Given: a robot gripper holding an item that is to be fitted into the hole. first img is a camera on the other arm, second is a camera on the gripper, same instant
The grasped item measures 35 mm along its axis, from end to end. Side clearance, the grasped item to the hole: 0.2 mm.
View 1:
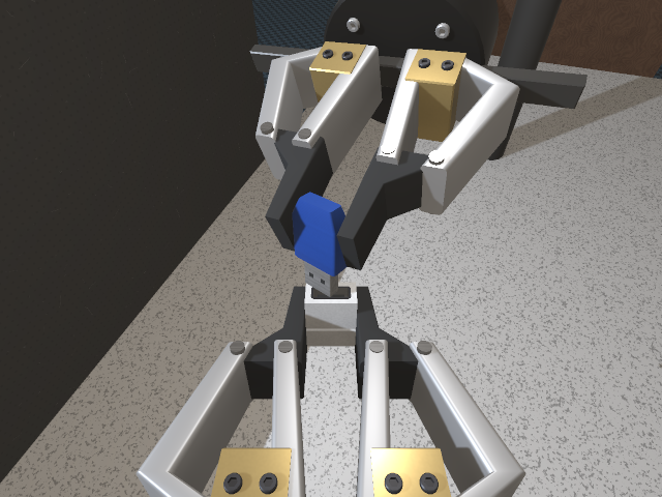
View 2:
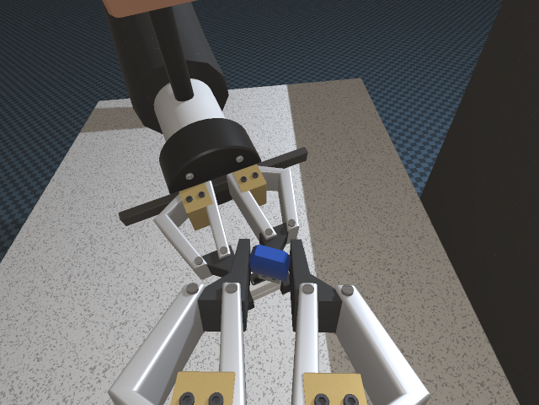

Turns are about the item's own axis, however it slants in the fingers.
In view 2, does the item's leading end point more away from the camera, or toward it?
Away

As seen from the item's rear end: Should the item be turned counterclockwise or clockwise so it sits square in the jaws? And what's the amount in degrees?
Counterclockwise, 15°

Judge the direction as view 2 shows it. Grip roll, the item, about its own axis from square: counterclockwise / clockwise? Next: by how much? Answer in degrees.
Clockwise, 15°

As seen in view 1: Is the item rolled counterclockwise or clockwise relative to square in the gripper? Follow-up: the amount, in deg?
Clockwise, 15°
